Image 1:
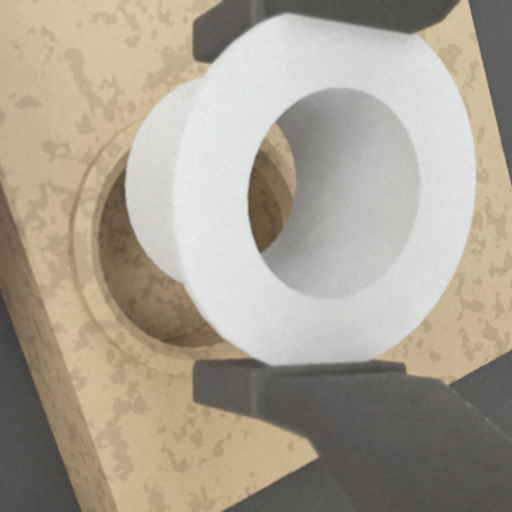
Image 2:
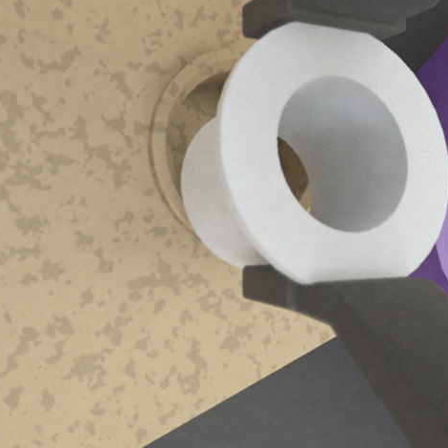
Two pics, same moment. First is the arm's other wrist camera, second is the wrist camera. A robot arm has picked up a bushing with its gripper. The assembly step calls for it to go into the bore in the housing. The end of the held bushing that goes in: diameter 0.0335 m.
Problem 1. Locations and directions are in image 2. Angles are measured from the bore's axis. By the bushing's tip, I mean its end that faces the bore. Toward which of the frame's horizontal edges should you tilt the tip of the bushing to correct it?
Toward the top edge
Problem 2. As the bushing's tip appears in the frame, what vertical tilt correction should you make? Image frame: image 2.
Tip tilted up
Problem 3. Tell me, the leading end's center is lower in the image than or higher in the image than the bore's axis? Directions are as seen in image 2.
lower
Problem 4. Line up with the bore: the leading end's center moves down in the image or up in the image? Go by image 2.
up
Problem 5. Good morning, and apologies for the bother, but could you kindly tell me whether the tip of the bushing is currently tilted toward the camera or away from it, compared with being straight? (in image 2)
Toward
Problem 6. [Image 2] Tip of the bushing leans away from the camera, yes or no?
No
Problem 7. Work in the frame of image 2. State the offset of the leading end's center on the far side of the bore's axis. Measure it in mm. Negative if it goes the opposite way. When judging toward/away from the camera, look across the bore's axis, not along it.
-3
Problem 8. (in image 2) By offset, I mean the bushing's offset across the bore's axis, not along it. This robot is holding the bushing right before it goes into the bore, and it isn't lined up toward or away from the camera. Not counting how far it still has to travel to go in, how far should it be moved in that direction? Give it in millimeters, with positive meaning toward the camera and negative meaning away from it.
-3 mm
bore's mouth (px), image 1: (202, 242)
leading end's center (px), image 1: (225, 185)
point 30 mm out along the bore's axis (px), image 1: (312, 237)
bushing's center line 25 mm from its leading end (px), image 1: (318, 193)
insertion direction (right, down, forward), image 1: [-0.43, -0.04, 0.90]
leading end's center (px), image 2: (257, 189)
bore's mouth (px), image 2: (250, 149)
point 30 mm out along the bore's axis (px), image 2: (335, 126)
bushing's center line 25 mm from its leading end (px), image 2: (330, 159)
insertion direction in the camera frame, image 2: [-0.44, 0.03, 0.90]
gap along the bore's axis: 5 mm
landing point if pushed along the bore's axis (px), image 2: (245, 190)
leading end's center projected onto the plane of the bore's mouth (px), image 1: (210, 187)
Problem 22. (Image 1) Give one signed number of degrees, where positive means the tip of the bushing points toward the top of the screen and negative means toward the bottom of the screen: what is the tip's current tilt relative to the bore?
7
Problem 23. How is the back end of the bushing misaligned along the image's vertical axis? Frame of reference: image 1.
Tilted down
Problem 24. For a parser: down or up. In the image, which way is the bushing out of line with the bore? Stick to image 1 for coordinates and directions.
up
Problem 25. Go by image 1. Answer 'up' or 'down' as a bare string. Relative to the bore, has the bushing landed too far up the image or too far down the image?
up
